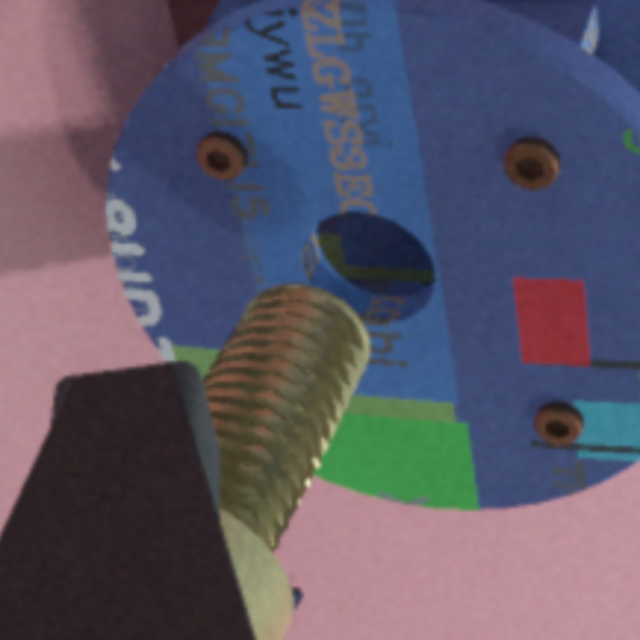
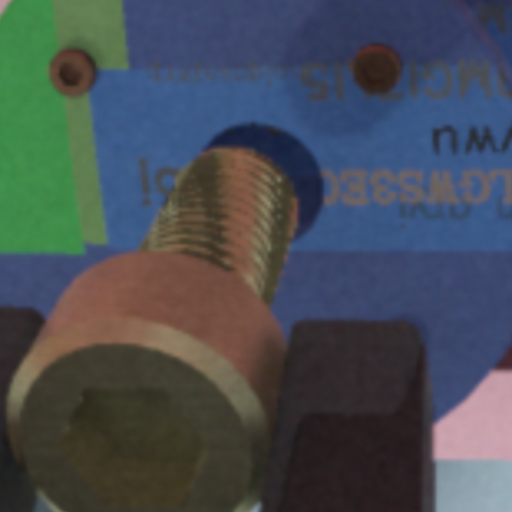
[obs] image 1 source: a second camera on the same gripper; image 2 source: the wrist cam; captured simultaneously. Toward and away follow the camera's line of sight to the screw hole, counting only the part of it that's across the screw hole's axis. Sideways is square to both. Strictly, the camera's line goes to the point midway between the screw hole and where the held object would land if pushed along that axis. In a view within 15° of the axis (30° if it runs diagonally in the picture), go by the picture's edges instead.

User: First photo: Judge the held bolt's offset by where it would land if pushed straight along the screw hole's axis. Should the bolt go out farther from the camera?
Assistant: No
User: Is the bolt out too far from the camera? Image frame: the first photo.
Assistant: Yes
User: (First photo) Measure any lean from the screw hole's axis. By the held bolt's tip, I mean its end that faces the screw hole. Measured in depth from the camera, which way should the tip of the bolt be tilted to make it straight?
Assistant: Toward the camera
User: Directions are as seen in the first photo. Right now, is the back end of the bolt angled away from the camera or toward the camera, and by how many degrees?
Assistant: Toward the camera, 3 degrees
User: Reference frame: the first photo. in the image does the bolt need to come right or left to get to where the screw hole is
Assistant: right
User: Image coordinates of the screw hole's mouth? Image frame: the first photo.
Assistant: (368,268)
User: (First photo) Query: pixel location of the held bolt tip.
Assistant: (308,334)
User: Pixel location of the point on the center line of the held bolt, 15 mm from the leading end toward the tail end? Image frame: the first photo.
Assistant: (233,467)
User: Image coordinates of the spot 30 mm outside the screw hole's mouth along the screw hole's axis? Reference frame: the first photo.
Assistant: (219,551)
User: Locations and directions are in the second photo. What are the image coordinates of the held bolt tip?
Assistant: (235,204)
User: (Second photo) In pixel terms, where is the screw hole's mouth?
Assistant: (258,186)
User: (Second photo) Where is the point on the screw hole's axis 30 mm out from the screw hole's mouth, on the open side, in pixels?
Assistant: (162,356)
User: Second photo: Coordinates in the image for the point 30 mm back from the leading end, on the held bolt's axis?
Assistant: (151,404)
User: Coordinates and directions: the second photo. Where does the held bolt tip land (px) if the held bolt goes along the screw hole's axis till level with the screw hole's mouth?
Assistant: (259,165)
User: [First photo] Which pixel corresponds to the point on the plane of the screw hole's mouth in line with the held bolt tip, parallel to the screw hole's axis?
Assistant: (345,264)
